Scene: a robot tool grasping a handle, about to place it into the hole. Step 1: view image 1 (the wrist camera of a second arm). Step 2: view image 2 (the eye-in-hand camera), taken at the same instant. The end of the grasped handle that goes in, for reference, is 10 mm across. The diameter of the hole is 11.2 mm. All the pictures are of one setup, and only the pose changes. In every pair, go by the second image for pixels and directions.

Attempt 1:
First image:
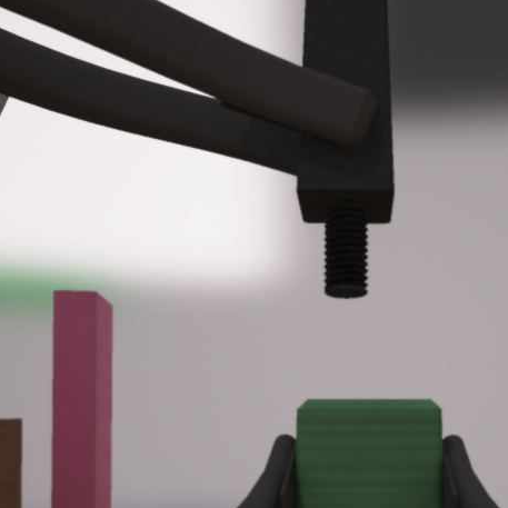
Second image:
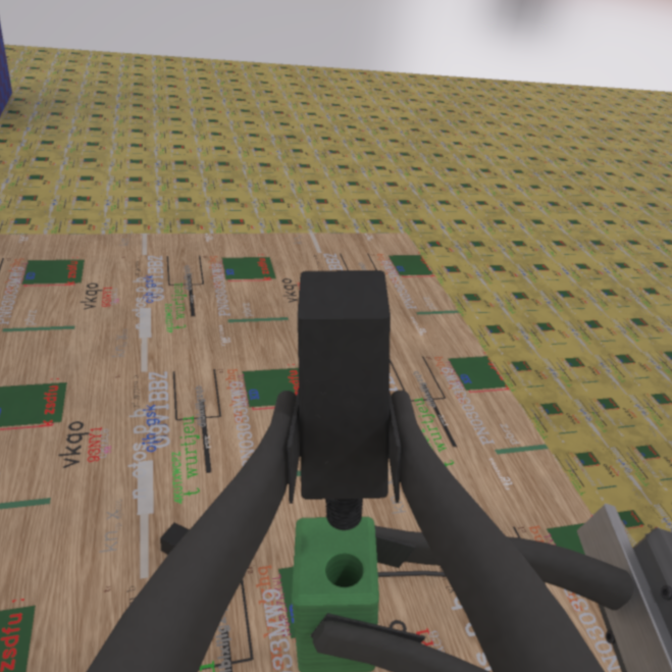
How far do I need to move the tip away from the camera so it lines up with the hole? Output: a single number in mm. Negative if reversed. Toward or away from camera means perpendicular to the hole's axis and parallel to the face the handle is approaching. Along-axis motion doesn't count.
0
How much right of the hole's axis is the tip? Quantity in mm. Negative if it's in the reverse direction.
0
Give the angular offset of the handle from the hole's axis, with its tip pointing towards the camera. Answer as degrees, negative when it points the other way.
0
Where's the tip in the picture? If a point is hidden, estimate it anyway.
(344, 516)
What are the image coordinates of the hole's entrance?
(344, 568)
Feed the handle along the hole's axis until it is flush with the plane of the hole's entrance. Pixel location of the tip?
(344, 568)
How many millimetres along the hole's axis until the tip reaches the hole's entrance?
24 mm

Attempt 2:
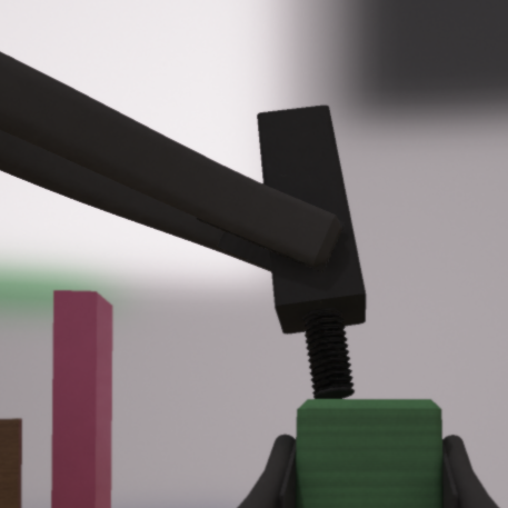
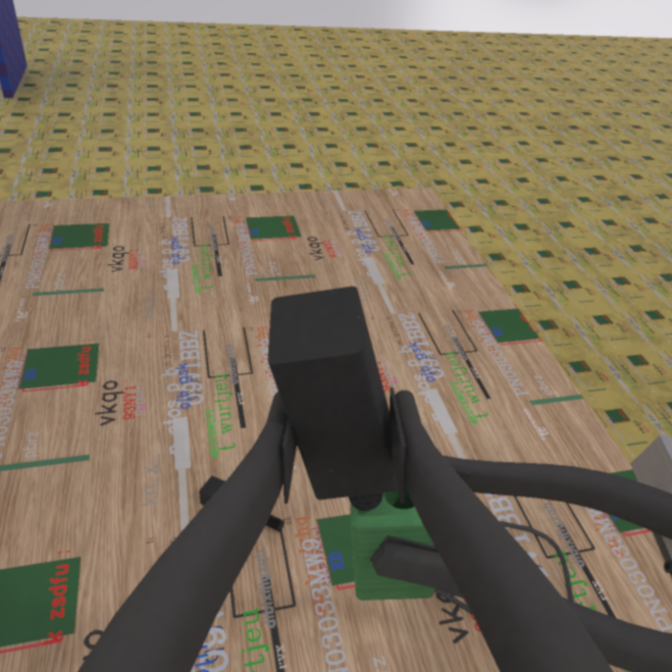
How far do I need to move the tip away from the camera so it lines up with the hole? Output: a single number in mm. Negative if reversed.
3
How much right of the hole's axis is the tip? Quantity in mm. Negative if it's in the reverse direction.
-10
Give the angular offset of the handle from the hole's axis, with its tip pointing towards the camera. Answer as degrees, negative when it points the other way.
-9
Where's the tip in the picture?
(366, 495)
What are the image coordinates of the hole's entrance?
(403, 491)
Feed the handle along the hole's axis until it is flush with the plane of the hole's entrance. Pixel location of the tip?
(366, 501)
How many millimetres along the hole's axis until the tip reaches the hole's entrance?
3 mm
